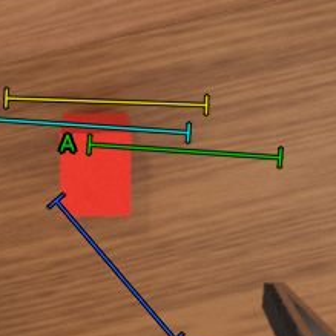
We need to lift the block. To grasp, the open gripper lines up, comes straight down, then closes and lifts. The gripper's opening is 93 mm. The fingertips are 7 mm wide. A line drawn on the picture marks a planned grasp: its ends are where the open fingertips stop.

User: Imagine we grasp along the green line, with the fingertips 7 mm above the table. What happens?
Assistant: A finger hits the block on the way in.
